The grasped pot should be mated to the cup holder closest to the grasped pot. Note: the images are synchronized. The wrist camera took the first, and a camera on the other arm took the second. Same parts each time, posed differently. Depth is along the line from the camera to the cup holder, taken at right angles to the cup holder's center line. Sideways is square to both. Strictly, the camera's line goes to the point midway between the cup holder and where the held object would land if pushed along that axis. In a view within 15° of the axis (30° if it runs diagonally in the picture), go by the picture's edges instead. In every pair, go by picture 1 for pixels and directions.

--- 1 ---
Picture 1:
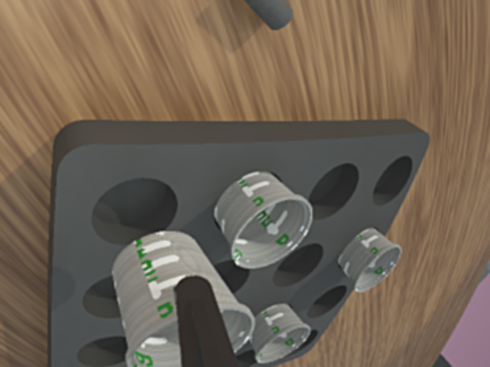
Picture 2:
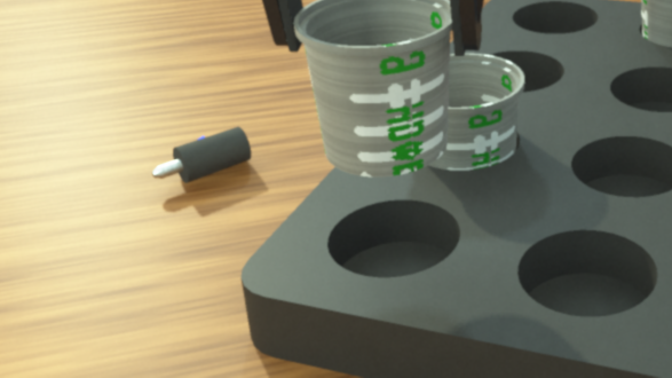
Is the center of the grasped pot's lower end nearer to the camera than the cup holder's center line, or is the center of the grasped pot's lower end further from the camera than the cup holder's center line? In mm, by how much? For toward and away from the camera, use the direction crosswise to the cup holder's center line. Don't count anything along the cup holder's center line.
0.0 mm

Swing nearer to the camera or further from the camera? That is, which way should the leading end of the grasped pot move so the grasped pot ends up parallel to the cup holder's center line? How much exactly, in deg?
0°

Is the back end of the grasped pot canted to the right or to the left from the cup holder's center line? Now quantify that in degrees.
0°
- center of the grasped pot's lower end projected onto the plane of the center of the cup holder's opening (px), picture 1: (135, 214)

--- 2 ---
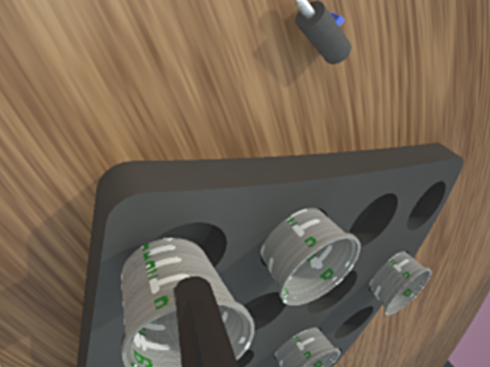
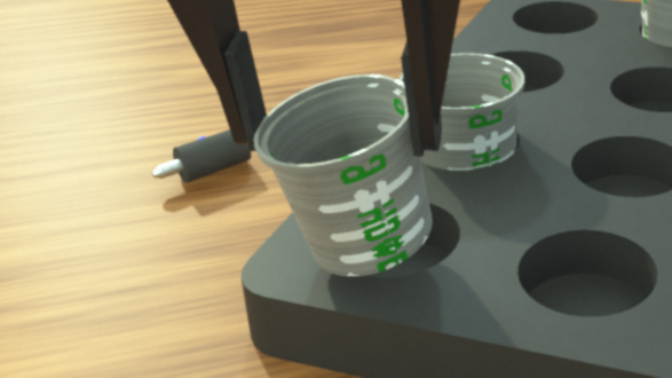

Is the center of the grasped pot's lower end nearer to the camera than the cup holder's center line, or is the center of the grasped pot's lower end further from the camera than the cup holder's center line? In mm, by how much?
nearer, 5.4 mm

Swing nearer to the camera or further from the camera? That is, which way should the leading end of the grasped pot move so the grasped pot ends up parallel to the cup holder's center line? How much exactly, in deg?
nearer, 10°

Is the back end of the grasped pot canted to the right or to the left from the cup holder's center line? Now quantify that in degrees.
left, 3°
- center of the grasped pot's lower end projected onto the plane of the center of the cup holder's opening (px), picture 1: (158, 258)

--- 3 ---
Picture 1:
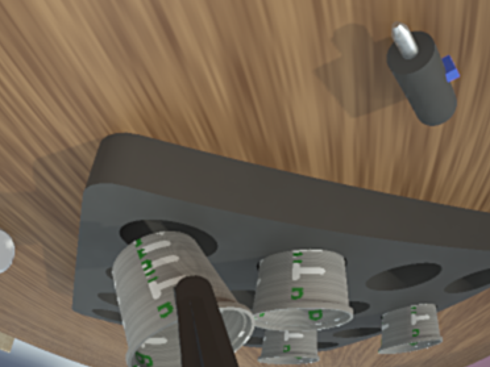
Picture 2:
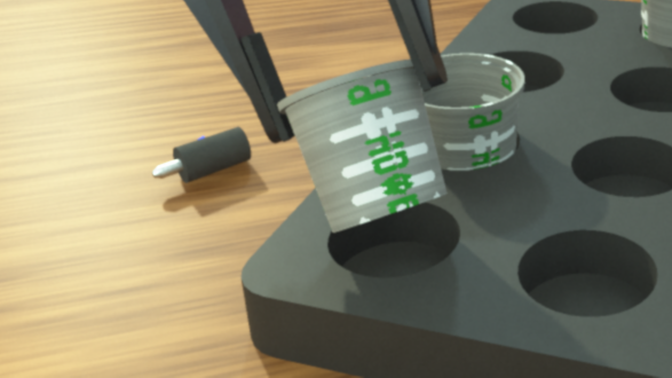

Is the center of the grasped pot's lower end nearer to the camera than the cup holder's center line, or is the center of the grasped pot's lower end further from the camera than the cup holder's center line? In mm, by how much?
further, 0.3 mm

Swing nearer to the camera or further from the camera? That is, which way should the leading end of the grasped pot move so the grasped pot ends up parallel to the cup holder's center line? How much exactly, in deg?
nearer, 25°

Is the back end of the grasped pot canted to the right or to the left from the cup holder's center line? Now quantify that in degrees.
right, 25°
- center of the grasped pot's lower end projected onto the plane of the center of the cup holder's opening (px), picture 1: (161, 241)

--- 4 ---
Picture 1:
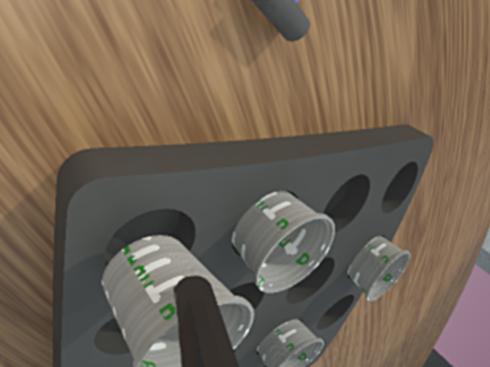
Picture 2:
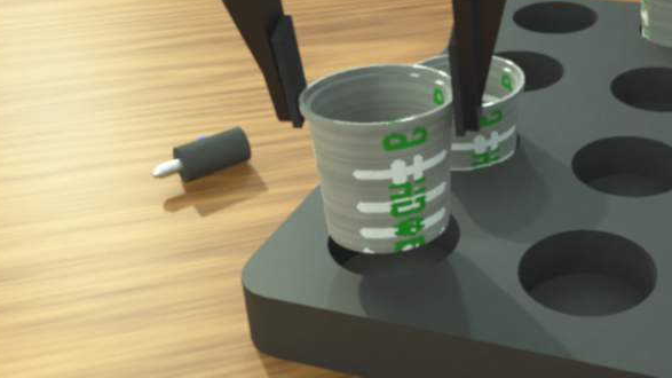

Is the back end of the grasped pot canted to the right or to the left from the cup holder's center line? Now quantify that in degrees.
right, 4°
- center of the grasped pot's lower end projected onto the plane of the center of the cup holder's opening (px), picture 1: (135, 253)
